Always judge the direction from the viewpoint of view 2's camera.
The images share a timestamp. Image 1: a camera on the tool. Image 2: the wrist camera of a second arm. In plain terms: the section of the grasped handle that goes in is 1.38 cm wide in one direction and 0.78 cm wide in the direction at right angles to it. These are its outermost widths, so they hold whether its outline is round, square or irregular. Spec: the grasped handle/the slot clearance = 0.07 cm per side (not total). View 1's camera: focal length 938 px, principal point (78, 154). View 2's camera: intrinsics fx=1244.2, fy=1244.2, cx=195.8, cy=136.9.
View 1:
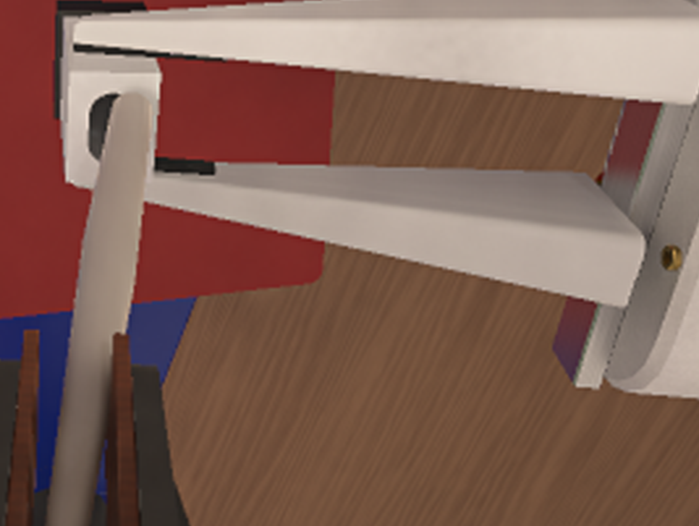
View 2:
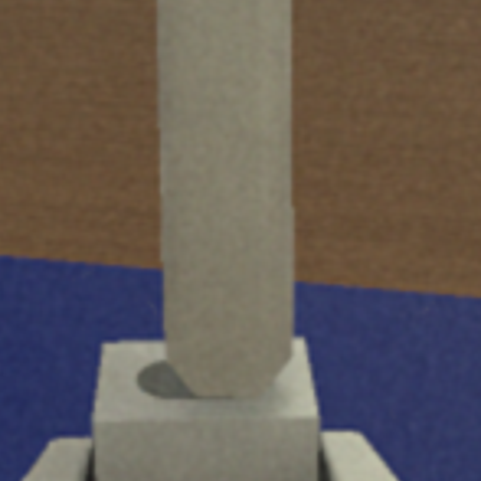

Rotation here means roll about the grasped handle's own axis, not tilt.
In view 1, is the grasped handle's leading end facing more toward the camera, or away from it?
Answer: Away

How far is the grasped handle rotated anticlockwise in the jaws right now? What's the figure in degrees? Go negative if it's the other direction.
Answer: -1
